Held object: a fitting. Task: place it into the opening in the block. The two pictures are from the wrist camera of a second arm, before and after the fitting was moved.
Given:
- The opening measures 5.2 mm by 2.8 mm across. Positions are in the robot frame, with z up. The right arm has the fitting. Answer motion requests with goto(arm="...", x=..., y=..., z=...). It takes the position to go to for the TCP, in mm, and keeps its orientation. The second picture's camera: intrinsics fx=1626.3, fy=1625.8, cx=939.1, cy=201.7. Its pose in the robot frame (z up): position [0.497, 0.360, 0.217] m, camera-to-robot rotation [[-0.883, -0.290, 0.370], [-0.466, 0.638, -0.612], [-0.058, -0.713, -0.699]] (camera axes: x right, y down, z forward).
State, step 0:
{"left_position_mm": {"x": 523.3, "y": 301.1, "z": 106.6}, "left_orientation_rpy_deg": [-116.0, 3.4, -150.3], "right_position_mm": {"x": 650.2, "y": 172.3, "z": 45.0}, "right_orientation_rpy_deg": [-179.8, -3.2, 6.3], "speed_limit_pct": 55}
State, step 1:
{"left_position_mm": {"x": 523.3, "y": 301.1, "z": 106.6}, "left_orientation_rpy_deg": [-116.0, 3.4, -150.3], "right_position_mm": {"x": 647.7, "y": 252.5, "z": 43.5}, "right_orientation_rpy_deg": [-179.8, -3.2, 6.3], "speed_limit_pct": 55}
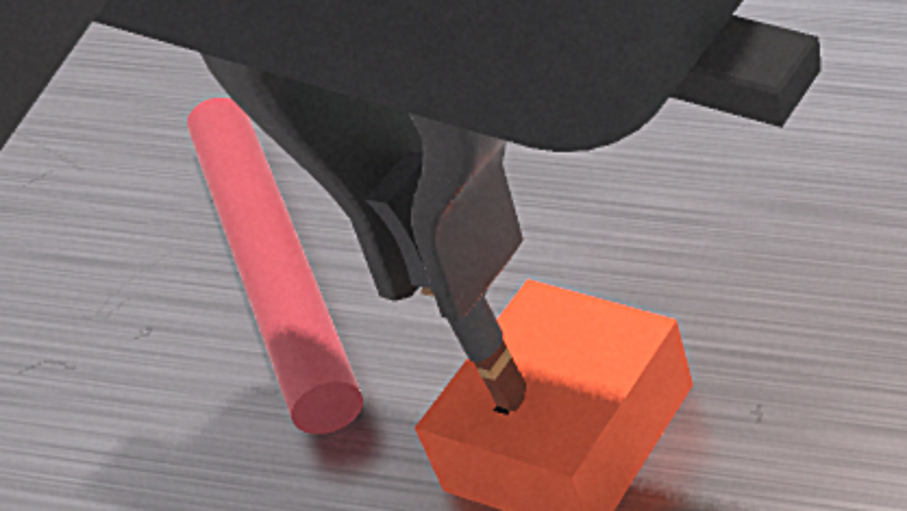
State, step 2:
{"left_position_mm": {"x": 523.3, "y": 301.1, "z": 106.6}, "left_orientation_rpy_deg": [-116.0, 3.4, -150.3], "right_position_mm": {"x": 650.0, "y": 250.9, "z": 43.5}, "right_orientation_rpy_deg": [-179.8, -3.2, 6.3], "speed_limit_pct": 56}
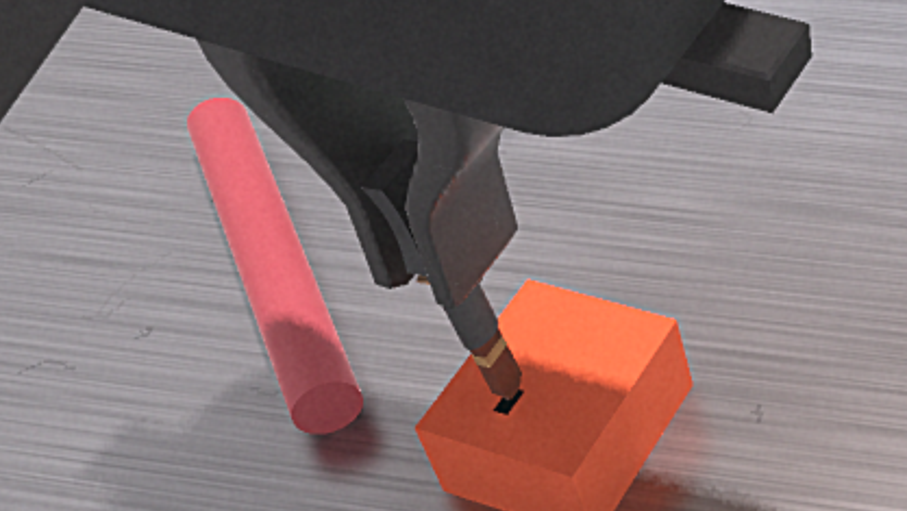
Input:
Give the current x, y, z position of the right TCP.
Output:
{"x": 650.0, "y": 250.9, "z": 43.5}
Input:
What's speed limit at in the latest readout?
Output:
56%
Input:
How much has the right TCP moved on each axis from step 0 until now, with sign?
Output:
{"x": -0.2, "y": 78.6, "z": -1.5}
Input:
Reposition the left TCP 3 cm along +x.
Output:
goto(arm="left", x=553.3, y=301.1, z=106.6)
